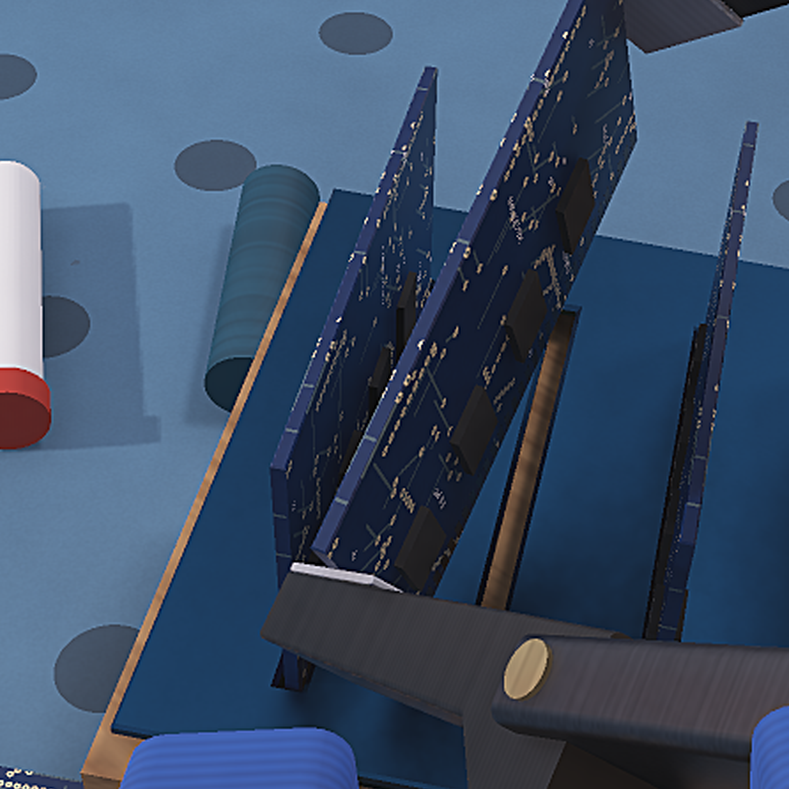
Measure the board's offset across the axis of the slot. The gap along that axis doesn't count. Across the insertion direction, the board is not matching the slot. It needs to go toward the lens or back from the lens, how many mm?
Toward the lens, 1 mm.

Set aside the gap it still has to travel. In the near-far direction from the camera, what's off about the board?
It's too far from the camera.

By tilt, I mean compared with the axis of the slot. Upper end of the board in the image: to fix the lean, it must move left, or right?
right

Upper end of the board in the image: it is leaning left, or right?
left

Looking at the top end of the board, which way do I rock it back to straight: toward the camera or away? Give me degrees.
Away from the camera, 25°

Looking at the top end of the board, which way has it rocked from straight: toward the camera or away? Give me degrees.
Toward the camera, 25°

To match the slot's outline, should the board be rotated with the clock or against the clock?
against

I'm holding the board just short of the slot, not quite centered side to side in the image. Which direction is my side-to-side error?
Leftward.
